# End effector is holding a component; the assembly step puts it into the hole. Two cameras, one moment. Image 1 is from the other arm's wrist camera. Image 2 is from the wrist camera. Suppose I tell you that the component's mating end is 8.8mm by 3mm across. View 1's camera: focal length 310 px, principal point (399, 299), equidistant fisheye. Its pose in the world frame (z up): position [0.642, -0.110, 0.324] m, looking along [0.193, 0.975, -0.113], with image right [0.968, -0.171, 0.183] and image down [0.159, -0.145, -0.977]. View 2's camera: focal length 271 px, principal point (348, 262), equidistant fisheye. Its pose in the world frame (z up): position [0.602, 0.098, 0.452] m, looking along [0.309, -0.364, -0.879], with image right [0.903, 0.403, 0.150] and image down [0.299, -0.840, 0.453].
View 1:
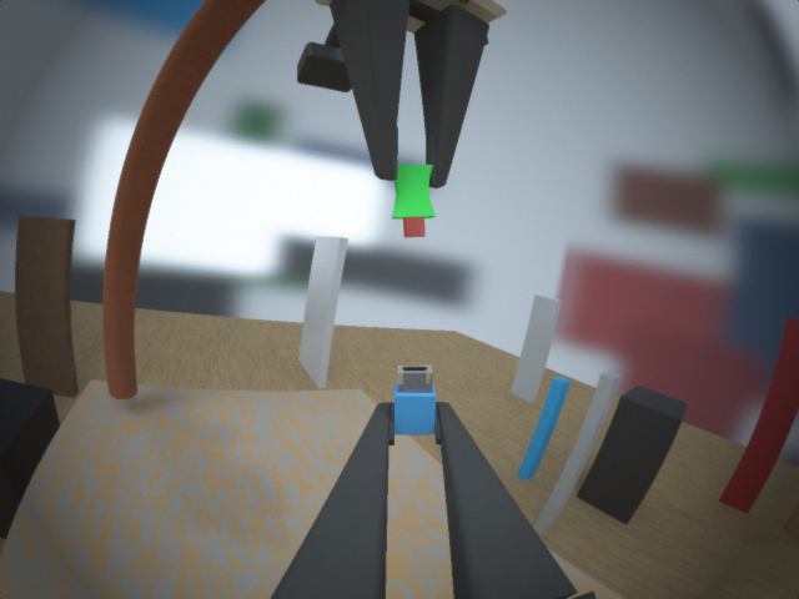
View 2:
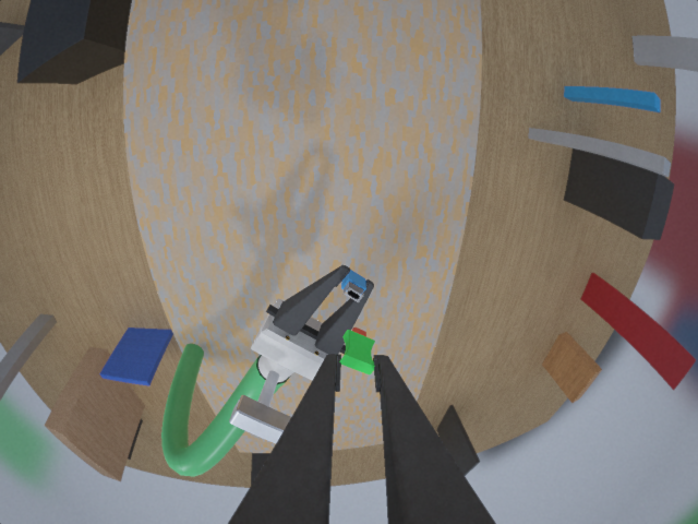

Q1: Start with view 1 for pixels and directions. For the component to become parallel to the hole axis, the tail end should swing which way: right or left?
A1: right
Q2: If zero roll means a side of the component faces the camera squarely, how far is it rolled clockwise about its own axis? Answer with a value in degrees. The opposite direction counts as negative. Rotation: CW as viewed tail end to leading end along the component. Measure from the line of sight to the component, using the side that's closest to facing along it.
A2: -11
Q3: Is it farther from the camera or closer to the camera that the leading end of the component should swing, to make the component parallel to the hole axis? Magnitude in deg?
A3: 0 degrees
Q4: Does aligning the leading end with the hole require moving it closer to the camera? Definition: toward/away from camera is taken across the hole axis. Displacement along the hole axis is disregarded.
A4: yes
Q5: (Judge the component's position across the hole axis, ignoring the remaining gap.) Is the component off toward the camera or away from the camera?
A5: away from the camera
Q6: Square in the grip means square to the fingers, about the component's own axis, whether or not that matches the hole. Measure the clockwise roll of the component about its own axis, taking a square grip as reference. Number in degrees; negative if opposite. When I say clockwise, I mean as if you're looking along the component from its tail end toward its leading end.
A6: 24
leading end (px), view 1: (414, 237)
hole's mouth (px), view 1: (414, 368)
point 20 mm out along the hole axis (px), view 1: (415, 320)
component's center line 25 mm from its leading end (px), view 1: (411, 176)
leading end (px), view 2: (359, 330)
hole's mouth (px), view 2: (353, 295)
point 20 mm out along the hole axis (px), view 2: (353, 309)
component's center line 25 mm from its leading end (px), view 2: (358, 359)
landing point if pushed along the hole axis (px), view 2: (358, 288)
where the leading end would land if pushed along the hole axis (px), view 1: (413, 362)
